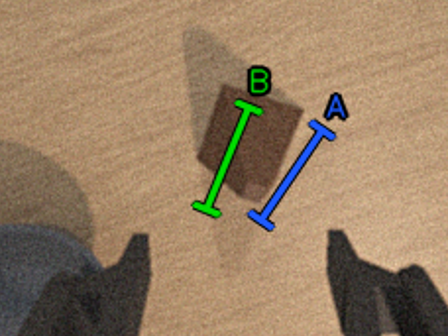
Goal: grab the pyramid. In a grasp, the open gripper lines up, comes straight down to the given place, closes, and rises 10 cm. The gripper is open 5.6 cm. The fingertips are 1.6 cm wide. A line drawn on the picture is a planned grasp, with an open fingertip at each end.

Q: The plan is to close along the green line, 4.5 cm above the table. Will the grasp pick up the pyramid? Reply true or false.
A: true
